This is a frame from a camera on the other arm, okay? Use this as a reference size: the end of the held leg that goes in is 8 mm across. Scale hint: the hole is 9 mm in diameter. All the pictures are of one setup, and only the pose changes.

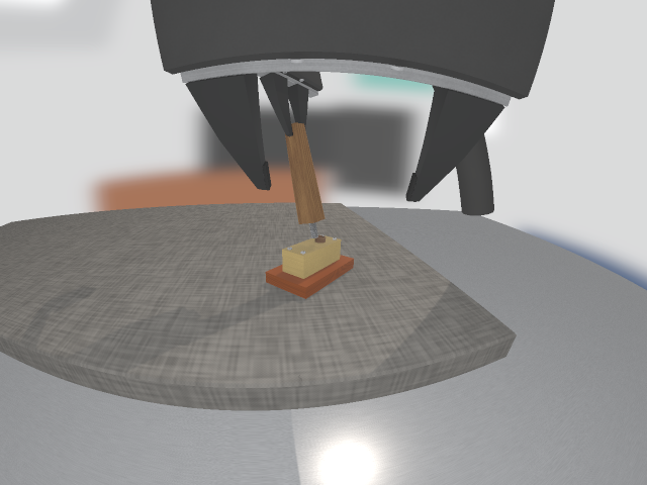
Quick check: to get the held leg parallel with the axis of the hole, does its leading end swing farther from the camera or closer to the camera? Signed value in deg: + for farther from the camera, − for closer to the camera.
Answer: 5

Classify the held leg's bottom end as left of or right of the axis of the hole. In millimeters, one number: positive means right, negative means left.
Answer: -5.8

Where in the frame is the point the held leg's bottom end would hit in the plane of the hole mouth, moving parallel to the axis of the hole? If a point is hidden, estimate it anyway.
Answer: (315, 239)

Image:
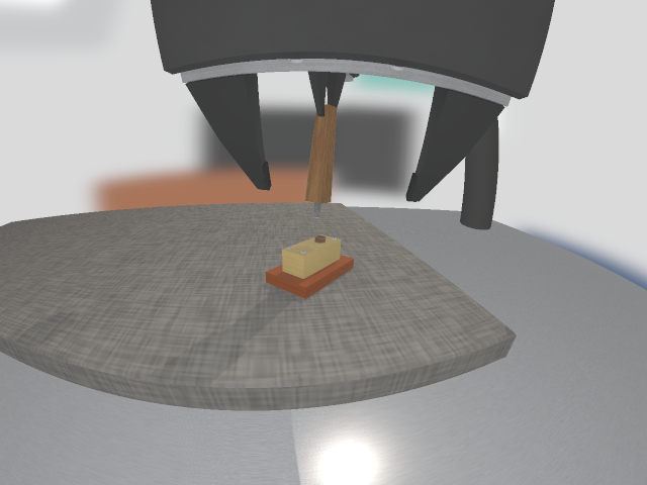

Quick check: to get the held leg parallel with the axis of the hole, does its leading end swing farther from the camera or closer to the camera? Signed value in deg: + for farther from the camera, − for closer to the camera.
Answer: 1

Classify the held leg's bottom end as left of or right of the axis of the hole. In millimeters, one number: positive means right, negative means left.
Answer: -5.0

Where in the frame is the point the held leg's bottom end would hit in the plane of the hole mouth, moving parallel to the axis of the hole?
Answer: (315, 236)

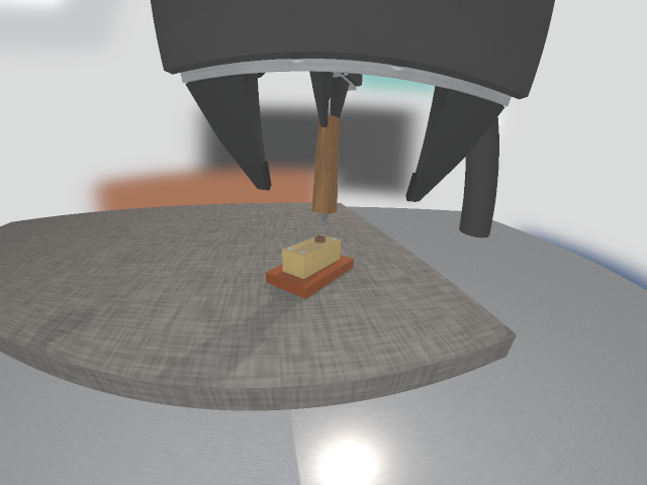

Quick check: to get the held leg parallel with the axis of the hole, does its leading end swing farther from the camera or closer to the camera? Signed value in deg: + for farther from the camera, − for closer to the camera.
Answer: 2

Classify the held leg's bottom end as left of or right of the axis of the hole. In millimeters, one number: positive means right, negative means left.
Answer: 3.0

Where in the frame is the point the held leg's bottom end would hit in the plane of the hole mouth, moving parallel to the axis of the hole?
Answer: (323, 236)

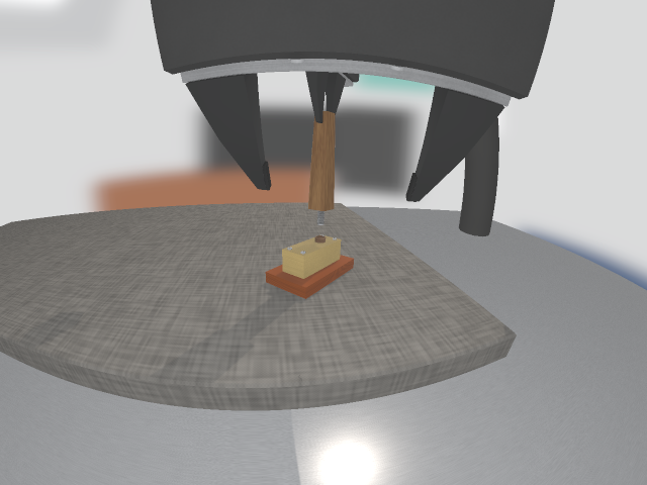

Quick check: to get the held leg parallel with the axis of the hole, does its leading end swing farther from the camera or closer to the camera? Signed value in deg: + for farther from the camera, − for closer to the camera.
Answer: 0

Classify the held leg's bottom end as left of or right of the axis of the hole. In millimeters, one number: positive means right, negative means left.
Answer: -0.3

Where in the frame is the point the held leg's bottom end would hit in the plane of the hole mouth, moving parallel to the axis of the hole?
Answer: (320, 236)

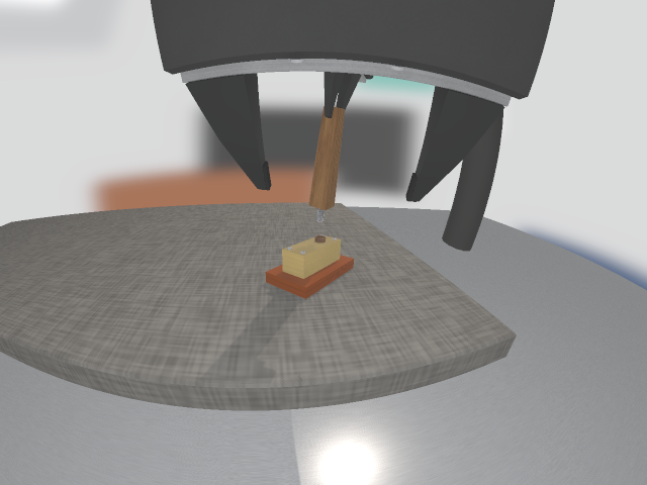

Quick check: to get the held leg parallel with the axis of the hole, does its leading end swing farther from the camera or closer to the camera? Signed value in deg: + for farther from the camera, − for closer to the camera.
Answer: -10

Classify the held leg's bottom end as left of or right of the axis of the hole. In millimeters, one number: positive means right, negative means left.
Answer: -1.5

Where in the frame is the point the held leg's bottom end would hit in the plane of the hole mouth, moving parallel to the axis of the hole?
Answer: (319, 236)

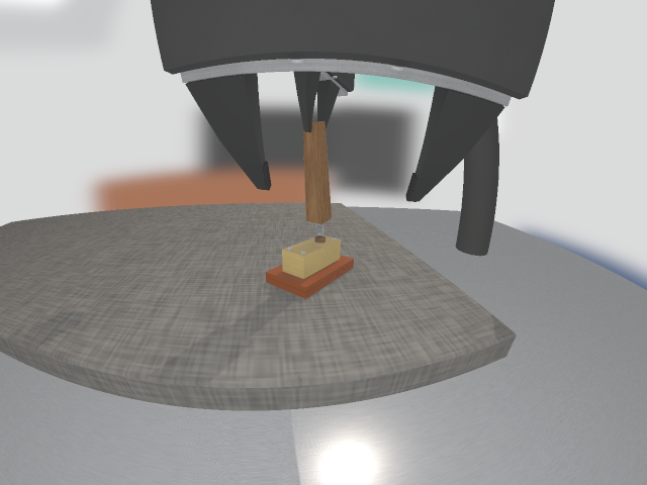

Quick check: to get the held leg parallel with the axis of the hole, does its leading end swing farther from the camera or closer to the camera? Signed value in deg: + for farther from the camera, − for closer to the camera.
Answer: -8

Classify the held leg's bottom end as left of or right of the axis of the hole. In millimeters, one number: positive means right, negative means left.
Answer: -0.9

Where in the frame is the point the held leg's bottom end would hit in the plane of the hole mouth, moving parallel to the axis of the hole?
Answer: (319, 236)

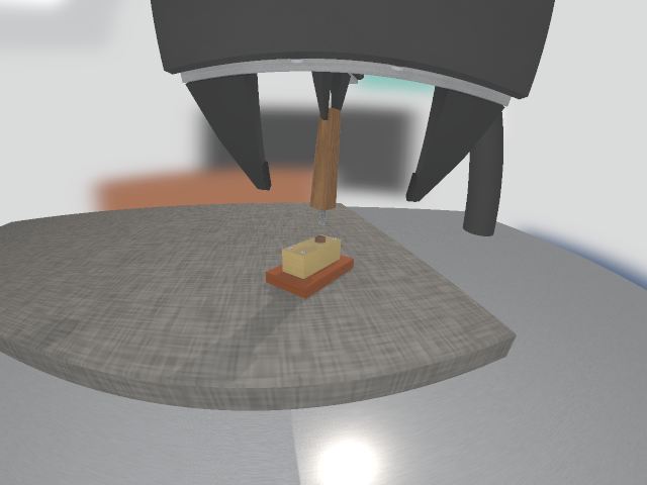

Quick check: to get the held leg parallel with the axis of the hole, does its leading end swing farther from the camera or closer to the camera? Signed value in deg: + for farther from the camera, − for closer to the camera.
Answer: -2

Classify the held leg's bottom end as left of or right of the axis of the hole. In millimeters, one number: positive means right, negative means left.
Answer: 0.7

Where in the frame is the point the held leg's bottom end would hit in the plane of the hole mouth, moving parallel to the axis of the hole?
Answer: (321, 237)

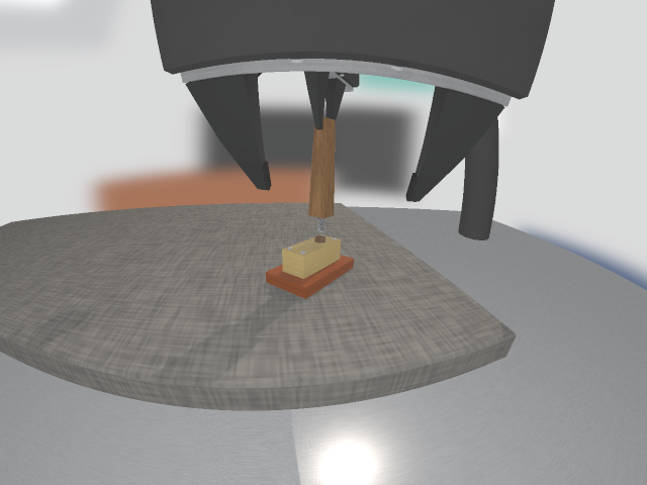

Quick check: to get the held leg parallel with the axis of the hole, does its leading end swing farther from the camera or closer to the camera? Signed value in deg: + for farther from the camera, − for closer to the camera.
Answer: 0

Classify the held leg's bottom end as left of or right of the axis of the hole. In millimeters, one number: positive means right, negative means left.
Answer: 0.0

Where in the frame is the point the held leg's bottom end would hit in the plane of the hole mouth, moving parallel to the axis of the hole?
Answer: (320, 237)
